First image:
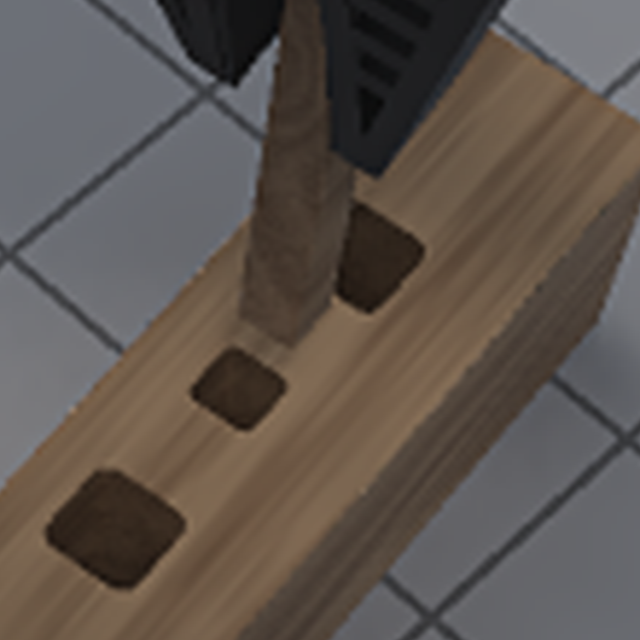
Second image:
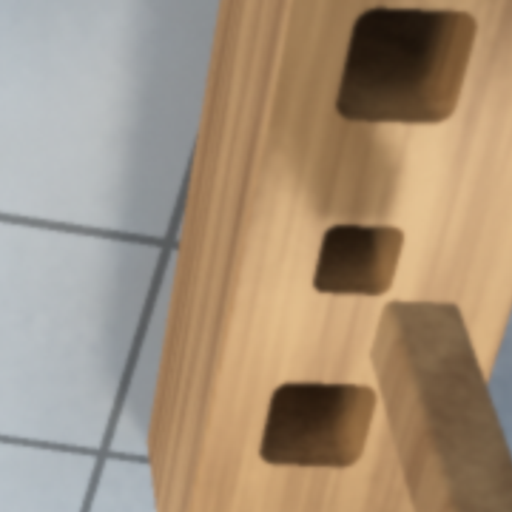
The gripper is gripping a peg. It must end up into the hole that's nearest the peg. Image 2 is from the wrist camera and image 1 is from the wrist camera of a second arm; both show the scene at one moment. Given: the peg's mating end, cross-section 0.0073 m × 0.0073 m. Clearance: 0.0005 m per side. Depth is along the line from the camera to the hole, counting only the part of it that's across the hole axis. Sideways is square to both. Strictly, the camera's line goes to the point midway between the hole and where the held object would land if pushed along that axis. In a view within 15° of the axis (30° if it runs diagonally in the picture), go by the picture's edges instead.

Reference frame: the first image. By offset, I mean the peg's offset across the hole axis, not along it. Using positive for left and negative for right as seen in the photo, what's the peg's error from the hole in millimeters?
-2.9 mm

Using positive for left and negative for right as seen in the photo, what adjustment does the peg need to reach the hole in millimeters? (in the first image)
+2.9 mm

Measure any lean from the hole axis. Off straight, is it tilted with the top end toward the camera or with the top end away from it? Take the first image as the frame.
Top toward
